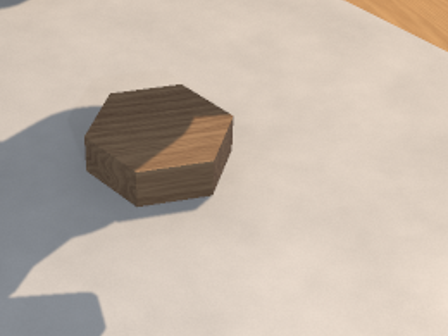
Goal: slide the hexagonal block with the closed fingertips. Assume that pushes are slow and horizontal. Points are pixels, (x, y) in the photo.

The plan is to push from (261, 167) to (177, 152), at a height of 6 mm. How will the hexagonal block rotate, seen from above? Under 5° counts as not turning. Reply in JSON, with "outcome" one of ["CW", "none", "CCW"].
{"outcome": "none"}
